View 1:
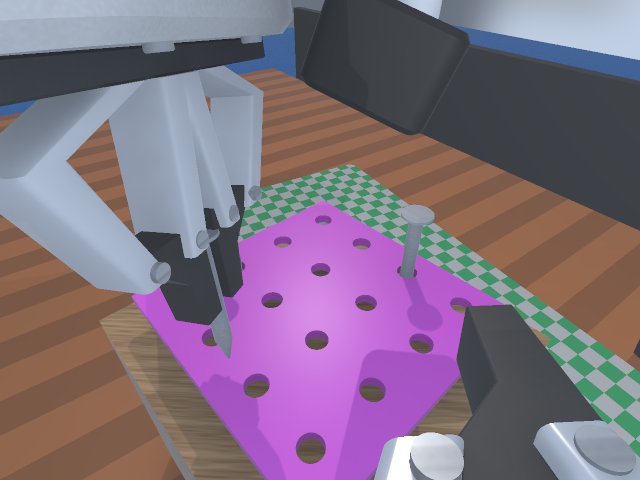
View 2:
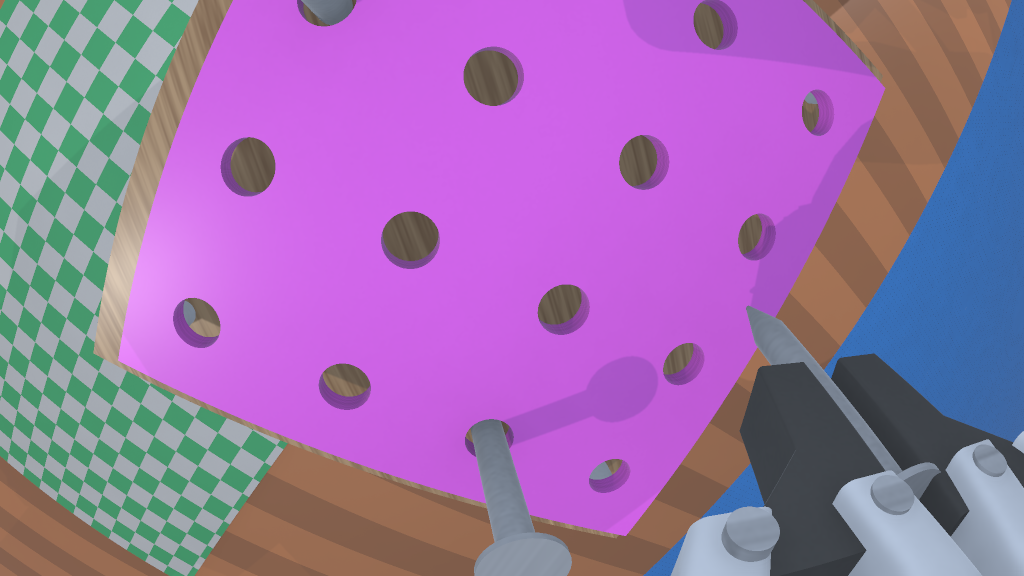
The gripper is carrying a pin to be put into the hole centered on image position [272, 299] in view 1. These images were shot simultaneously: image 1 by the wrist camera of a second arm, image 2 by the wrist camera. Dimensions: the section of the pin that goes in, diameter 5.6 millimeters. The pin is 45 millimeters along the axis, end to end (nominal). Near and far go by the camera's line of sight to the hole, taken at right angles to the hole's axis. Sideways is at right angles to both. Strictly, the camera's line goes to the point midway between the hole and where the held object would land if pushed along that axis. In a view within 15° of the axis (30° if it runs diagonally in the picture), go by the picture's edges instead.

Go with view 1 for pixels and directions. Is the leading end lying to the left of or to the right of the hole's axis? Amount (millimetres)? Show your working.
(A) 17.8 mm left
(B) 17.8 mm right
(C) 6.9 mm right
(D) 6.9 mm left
Leading end at x=229, y=357, hole at x=272, y=299
Gap along the axis ≈ 4.6 mm
Pushed straight in, it lands at x=231, y=366
Its miss has a component of 50.8 px left
Scale that way ≈ 2.85 px/mm
Offset = 50.8 / 2.85 = 17.8 mm
=> A
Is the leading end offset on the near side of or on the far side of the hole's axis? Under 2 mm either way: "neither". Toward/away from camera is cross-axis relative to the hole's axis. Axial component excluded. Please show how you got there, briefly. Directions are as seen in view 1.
View 1: leading end at x=229, y=357, hole at x=272, y=299
View 2: leading end at x=748, y=307, hole at x=564, y=310
Let g be the gap along the axis, d the offset away from view 1's camera, and s the offset to the right in view 1
s ≈ -17.8 mm
In view 1 it looks -16.5 mm out along the axis: 0.69 g + 0.72 d + 0.06 s = -16.5
In view 2 it looks 25.0 mm across the axis (right is positive): -1.0 d + 0.04 s = 25.0
Solving: g = 4.5 mm, d = -25.7 mm
=> near side
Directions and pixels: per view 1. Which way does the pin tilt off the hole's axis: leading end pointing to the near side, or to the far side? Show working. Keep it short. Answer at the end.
If it were straight, the pin would be seen about 37° from end-on
It's seen about 48° from end-on
Its tail end leans 48 - 37 = 11° to the far side, so its leading end points to the near side
=> near side
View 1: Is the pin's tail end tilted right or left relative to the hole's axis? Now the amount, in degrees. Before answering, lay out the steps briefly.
Leading end at x=229, y=357
10 mm back along its center line: x=222, y=333
If it were straight, that would be at x=224, y=338
The difference has a component of 1.4 px left
At about 3.37 px/mm, that's 1.4 / 3.37 = 0.4 mm
Its tail end leans asin(0.4 / 10) = 2° that way, so its leading end points right
=> 2° left
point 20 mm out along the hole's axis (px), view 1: x=267, y=261
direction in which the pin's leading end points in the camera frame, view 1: [0.09, 0.88, 0.46]
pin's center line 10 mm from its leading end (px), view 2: x=774, y=339
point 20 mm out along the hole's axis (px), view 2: x=608, y=368
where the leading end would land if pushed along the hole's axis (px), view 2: x=733, y=298
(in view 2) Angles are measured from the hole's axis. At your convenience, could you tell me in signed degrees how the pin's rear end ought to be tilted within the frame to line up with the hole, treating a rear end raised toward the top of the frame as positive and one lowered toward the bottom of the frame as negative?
+12°
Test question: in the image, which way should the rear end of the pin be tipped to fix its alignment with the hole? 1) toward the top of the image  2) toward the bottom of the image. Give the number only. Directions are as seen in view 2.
1
